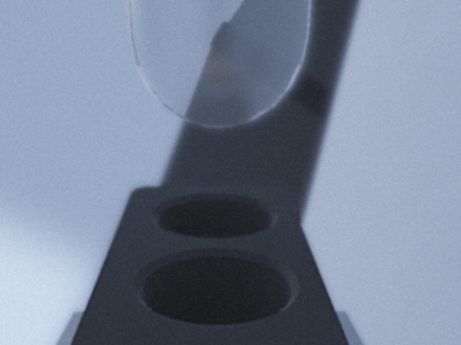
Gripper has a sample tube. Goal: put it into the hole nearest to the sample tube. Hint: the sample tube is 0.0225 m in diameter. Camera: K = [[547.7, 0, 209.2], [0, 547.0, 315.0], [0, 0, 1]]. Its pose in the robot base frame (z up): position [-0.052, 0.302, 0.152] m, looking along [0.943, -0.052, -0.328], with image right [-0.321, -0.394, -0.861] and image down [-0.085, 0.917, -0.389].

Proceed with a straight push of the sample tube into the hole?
Yes. It's lined up and straight, so guide it straight in.

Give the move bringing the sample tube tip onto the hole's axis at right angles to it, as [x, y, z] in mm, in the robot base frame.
[0.1, 0.1, 0.1]

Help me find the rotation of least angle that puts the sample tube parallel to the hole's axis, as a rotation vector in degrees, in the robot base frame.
[0, 0, 0]

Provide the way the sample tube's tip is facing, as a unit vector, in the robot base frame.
[0.41, 0.76, -0.51]
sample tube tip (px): [218, 125]
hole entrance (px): [216, 281]
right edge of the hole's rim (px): [291, 281]
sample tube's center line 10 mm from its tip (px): [218, 43]
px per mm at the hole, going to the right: 6.3
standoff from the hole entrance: 24 mm
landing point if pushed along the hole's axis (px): [217, 281]
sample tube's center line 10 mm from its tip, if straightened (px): [219, 43]
